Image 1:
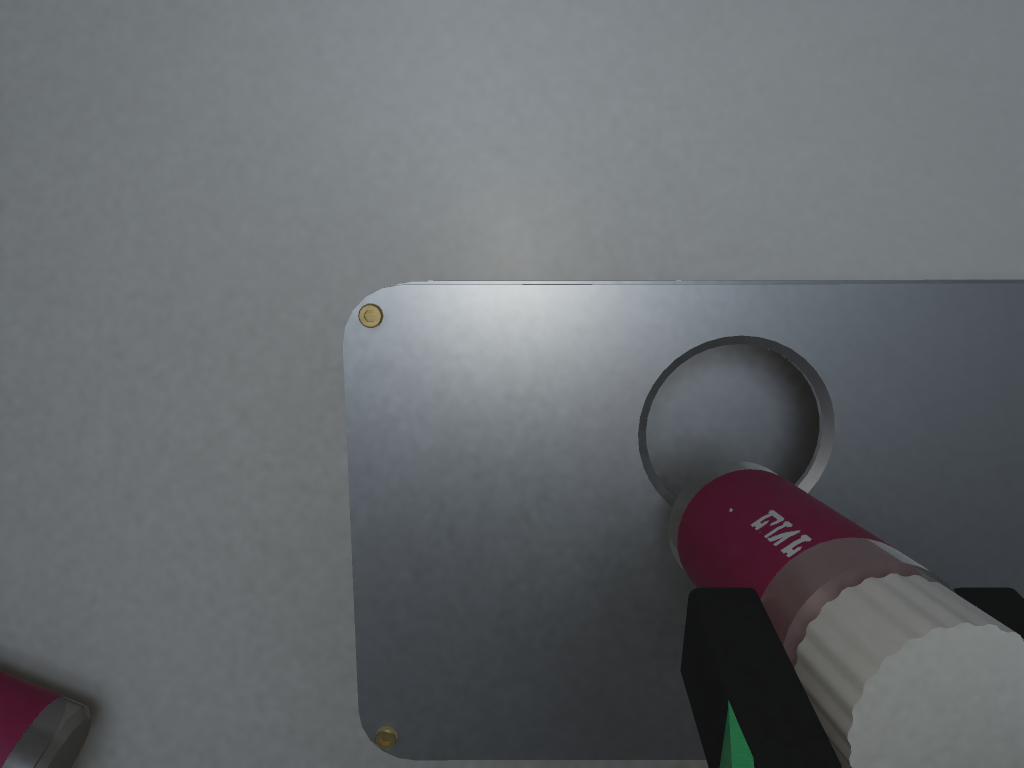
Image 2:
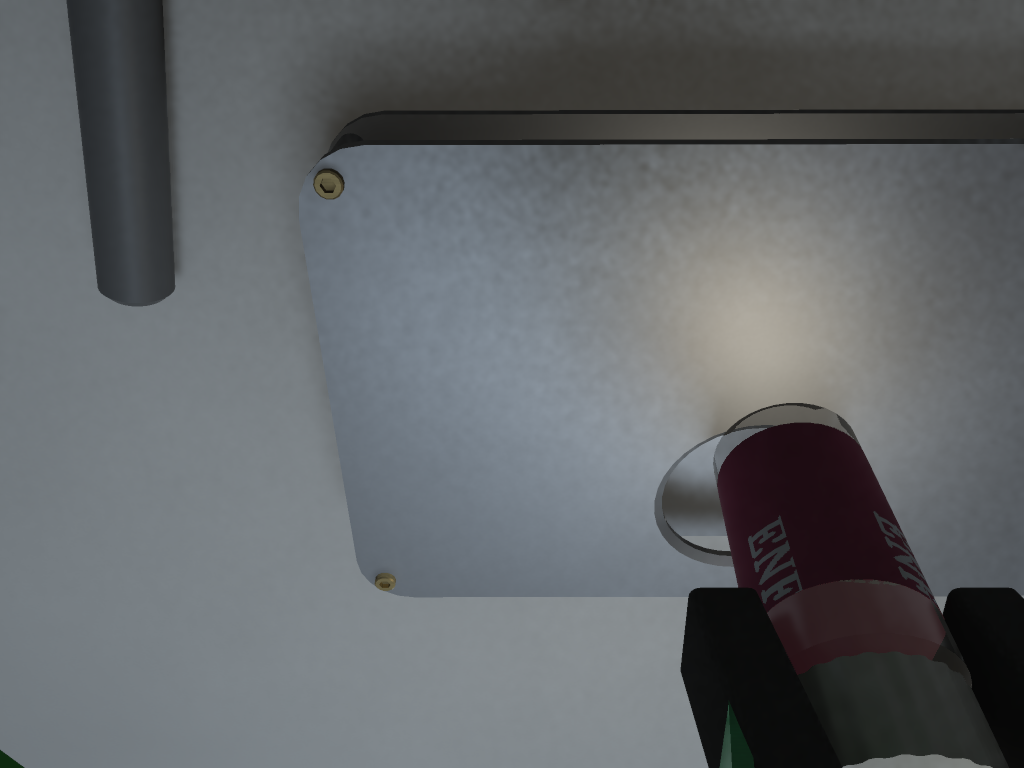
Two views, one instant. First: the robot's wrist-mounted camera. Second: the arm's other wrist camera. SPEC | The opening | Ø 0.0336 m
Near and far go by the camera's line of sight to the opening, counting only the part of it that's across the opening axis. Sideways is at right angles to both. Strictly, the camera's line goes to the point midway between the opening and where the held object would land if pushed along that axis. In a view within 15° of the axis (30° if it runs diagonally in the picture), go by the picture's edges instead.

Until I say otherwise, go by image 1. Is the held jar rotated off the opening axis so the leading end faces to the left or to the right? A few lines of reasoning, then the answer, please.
Leading end at (729, 522)
50 mm back along its center line: (888, 666)
If it were straight, that would be at (852, 674)
The difference has a component of 36.3 px to the right
At about 8.39 px/mm, that's 36.3 / 8.39 = 4.3 mm
Its back end leans asin(4.3 / 50) = 5° that way, so its leading end points to the left
Answer: left
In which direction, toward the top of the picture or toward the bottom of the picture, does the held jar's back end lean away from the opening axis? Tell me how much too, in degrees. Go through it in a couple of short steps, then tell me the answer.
Leading end at (729, 522)
50 mm back along its center line: (888, 666)
If it were straight, that would be at (852, 674)
The difference has a component of 6.8 px toward the top of the picture
At about 7.72 px/mm, that's 6.8 / 7.72 = 0.9 mm
Its back end leans asin(0.9 / 50) = 1° that way, so its leading end points toward the bottom of the picture
Answer: 1° up
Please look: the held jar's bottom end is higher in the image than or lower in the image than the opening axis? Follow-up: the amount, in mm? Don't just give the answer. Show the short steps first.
Leading end at (729, 522), opening at (736, 433)
Gap along the axis ≈ 4.5 mm
Pushed straight in, it lands at (722, 513)
Its miss has a component of 80.4 px toward the bottom of the picture
Scale that way ≈ 5.06 px/mm
Offset = 80.4 / 5.06 = 15.9 mm
Answer: 15.9 mm lower
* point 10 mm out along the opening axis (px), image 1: (753, 447)
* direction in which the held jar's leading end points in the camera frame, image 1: [-0.09, -0.16, 0.98]
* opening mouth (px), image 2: (749, 500)
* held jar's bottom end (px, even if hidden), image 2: (781, 451)
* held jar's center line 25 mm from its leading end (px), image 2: (817, 557)
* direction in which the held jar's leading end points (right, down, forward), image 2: [0.09, -0.56, 0.82]
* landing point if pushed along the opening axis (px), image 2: (774, 436)
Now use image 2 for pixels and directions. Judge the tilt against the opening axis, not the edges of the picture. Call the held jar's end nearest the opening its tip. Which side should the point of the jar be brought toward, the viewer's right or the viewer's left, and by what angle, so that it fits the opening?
The viewer's left, 5°
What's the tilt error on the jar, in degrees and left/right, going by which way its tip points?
5° right
